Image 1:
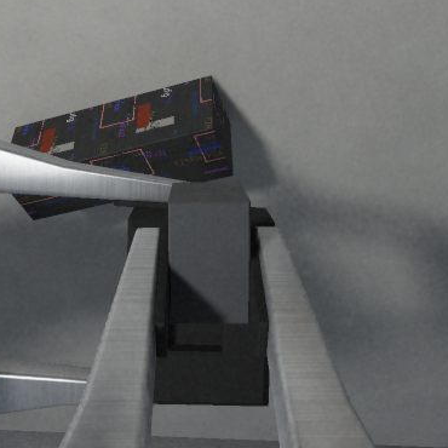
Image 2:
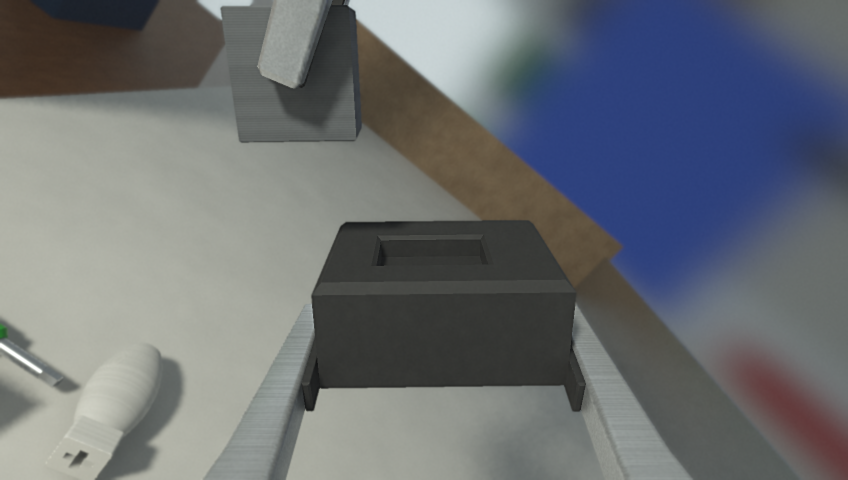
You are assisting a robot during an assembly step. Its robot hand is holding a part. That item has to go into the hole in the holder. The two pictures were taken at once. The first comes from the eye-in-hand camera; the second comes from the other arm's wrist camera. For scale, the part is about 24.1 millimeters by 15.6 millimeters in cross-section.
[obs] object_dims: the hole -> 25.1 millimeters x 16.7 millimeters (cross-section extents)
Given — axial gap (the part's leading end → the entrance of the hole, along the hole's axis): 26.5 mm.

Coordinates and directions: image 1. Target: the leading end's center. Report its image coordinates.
(206, 233)
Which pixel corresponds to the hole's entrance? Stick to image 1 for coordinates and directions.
(194, 309)
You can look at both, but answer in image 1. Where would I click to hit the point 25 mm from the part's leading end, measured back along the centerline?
(209, 262)
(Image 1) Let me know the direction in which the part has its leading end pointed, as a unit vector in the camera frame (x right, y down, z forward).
[0.00, -0.10, 0.99]
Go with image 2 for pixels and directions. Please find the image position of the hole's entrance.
(431, 249)
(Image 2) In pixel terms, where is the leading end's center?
(304, 135)
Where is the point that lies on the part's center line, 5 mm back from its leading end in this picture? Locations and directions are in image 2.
(302, 112)
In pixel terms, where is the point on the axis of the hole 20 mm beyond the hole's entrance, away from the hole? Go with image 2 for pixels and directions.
(431, 165)
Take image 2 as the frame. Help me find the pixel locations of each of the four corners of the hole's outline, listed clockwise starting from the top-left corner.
(380, 236), (480, 235), (489, 262), (375, 264)
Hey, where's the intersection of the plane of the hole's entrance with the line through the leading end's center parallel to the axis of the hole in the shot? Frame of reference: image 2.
(315, 246)
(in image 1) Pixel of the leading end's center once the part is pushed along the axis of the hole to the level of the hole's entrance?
(204, 211)
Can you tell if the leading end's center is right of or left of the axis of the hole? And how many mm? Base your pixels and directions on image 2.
left, 27.6 mm
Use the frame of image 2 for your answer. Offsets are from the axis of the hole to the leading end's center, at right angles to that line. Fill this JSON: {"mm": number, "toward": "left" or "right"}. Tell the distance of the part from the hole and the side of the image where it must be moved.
{"mm": 27.6, "toward": "right"}
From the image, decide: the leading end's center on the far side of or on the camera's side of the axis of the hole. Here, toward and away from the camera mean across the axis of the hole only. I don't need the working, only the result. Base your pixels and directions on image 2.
far side
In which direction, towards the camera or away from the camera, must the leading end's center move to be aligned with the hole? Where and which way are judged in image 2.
towards
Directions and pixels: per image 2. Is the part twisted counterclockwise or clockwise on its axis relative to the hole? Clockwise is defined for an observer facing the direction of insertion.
counterclockwise
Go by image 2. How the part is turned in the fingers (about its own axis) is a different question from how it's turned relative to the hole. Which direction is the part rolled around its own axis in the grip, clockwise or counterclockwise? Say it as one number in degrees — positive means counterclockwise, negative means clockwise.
0
